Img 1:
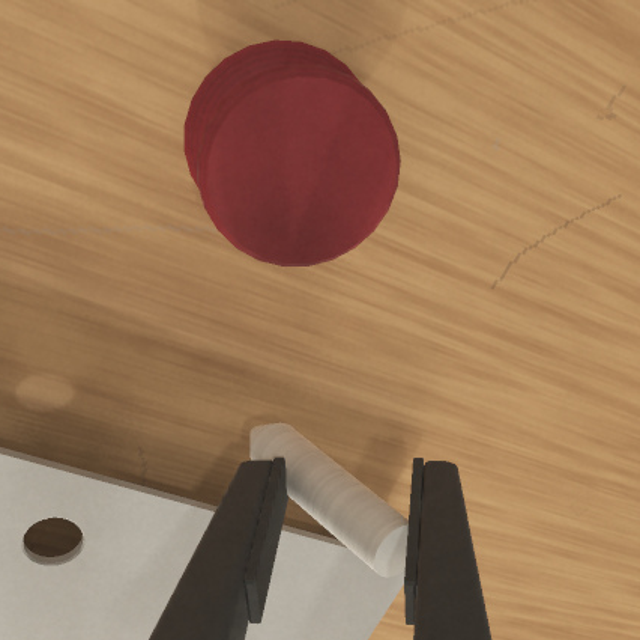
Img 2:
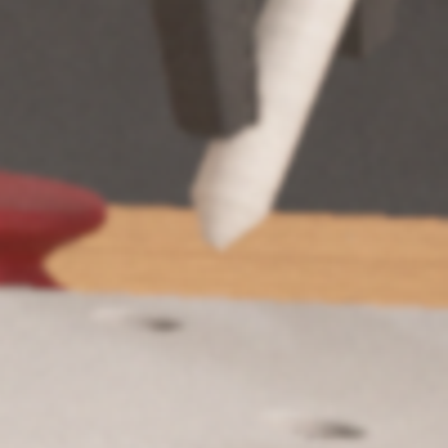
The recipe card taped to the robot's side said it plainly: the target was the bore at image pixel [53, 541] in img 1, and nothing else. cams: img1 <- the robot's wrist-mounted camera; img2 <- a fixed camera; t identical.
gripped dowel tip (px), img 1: x=256, y=432
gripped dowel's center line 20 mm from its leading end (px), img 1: x=321, y=486
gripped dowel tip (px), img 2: x=212, y=245
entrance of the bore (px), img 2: x=137, y=320
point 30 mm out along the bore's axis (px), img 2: x=176, y=64
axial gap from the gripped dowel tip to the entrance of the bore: 2.8 mm
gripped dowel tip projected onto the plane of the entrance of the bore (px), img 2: x=208, y=267
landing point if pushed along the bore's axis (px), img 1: x=253, y=424

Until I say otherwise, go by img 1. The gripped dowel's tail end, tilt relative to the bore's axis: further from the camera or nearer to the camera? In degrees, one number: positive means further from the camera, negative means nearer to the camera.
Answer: 2

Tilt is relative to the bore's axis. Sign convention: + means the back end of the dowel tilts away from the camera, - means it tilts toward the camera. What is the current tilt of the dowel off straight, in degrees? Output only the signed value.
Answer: +2

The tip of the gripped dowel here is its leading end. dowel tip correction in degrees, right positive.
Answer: 21

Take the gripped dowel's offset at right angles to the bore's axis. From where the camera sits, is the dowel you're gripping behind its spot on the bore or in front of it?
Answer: In front

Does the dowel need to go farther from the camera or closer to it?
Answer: Farther from the camera, by 15.8 mm.

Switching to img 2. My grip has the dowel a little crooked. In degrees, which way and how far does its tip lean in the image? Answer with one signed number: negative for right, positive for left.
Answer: 12°

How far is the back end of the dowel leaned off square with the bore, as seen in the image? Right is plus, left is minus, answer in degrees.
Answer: 12°
